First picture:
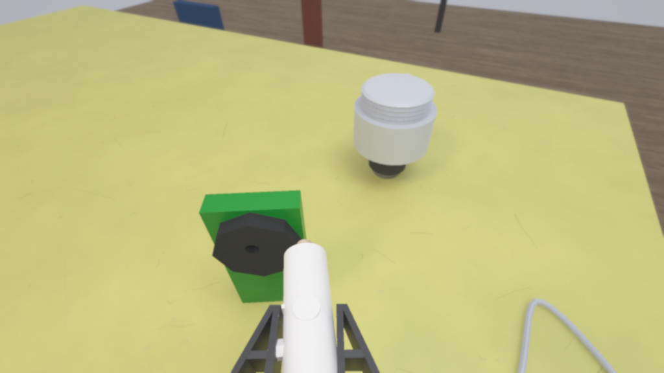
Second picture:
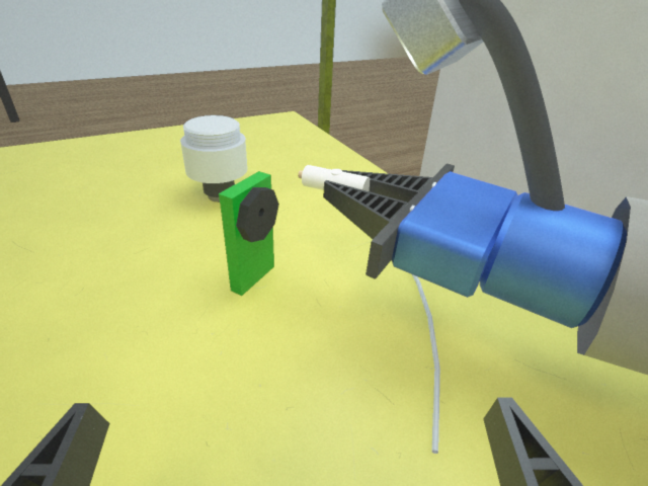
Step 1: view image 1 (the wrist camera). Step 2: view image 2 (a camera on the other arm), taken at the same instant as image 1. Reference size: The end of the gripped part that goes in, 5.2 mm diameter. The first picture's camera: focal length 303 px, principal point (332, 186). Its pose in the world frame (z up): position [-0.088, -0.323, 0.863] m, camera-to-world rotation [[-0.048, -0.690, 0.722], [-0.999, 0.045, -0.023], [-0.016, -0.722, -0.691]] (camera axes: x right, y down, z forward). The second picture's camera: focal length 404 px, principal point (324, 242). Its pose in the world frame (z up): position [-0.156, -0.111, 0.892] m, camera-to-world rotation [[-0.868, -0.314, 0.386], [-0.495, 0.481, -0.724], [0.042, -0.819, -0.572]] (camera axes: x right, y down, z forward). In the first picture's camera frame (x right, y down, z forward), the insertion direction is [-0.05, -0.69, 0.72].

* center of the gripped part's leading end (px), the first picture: (304, 243)
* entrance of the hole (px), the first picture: (252, 249)
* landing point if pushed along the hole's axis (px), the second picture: (281, 169)
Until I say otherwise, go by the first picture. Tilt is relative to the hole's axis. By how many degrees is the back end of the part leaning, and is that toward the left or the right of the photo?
3°, toward the right.
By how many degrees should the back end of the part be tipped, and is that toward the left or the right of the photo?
3°, toward the left.
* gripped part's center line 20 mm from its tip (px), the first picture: (307, 298)
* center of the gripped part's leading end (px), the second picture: (299, 174)
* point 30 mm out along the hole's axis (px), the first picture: (239, 321)
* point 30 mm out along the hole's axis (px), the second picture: (300, 226)
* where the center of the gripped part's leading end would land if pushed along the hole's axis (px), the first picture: (305, 212)
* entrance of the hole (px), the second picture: (261, 212)
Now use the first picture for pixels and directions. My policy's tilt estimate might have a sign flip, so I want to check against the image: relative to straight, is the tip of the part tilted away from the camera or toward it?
The tip is tilted away from the camera.
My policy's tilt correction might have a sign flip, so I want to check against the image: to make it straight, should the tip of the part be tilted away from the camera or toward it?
The tip should be tilted toward the camera.
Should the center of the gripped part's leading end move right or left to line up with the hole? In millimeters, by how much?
19.1 mm left
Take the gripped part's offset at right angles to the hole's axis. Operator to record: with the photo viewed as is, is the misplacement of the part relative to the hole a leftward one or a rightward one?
Rightward
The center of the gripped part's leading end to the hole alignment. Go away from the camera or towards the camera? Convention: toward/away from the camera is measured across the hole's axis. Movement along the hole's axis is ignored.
away
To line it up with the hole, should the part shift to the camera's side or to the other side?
the other side
